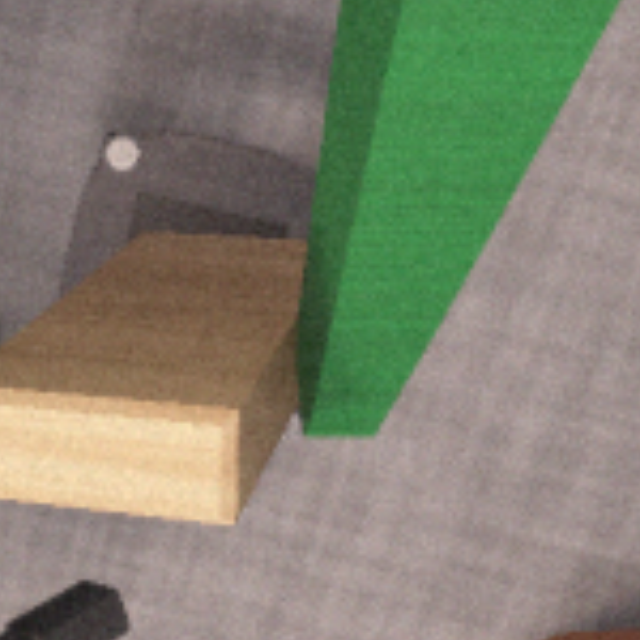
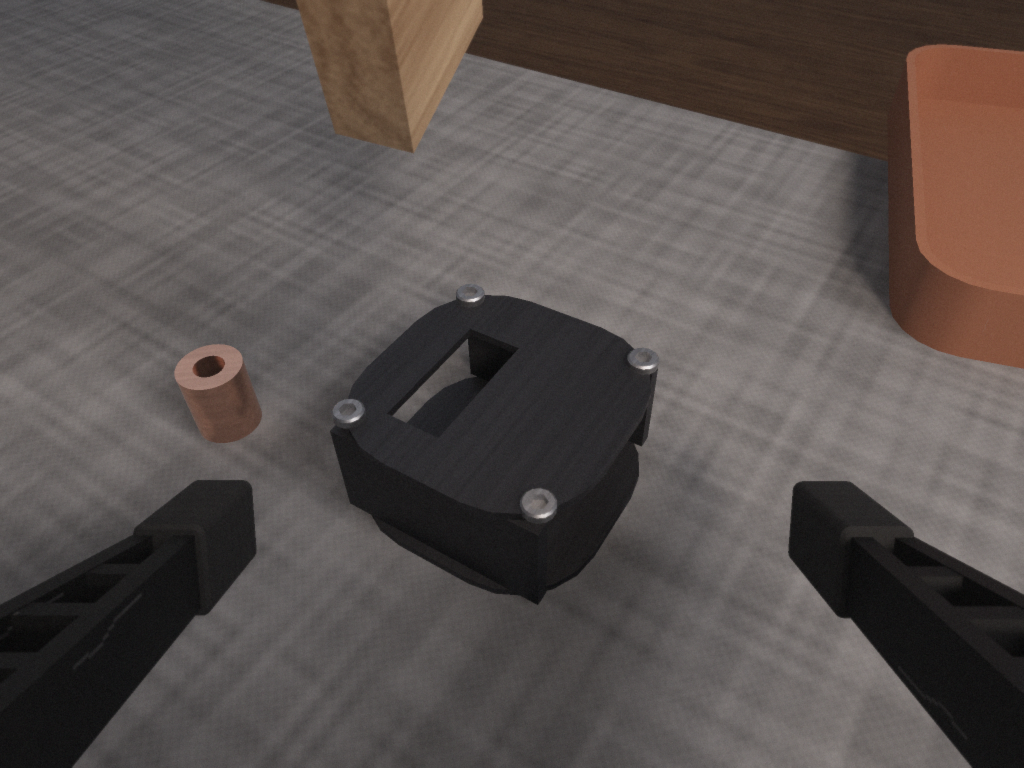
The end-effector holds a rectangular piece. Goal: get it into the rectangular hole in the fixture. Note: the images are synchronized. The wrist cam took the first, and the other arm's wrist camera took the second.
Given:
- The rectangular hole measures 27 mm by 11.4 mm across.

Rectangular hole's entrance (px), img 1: (206,240)
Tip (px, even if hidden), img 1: (242,275)
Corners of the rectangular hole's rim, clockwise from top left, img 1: (138,190), (289,225), (272,289), (122,255)
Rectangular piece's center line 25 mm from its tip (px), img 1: (197,329)
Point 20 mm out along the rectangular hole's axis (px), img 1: (215,255)
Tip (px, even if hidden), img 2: (413,79)
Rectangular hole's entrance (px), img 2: (455,379)
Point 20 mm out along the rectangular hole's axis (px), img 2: (446,295)
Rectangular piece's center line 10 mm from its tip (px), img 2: (403,17)
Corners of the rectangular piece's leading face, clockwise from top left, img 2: (416,15), (472,28), (409,151), (349,135)
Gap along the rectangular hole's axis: 57 mm
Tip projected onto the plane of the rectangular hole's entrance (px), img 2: (446,375)
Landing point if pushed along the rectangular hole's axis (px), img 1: (209,228)

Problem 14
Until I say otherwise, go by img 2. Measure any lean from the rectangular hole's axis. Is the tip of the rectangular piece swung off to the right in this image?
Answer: Yes.

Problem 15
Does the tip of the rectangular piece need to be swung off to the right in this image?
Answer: No.

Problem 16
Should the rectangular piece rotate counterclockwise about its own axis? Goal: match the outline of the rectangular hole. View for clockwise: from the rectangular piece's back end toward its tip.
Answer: No

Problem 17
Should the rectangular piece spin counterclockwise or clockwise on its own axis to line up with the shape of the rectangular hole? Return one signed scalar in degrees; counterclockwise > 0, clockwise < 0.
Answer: -13

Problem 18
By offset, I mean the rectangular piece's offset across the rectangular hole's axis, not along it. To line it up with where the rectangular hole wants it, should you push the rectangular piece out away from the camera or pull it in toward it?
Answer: Pull in

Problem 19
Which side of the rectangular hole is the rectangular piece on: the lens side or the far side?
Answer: the far side

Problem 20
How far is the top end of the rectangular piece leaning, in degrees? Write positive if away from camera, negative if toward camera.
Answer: -19°

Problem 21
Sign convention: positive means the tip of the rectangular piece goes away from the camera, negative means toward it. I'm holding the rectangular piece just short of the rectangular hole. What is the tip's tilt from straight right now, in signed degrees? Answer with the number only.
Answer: 19
